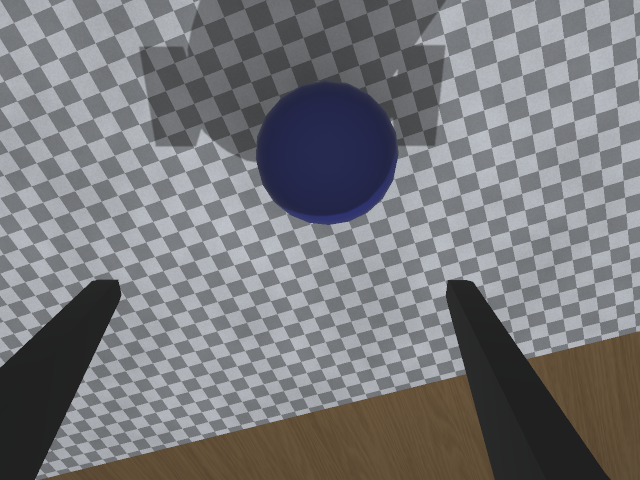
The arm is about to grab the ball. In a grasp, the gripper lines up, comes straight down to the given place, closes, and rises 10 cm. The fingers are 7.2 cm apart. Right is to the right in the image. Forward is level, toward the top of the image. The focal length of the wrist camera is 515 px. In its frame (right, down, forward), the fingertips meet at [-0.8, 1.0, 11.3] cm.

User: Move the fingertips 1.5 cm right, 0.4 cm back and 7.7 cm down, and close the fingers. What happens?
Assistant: It slips out of the fingers as they lift.
